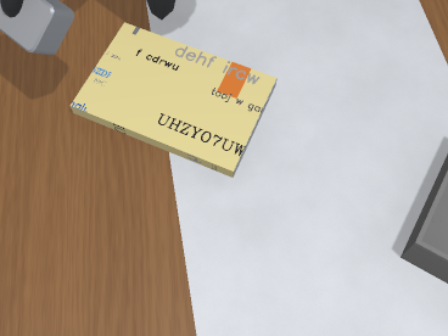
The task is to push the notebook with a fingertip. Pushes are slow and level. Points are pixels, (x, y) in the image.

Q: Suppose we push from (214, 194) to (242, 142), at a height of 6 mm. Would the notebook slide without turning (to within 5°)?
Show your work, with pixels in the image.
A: In the image, it goes mostly up.
The center of mass is at (175, 95).
The push's line passes right of the center of mass.
Pushing up, right of the center of mass, turns it counterclockwise.
Answer: No.
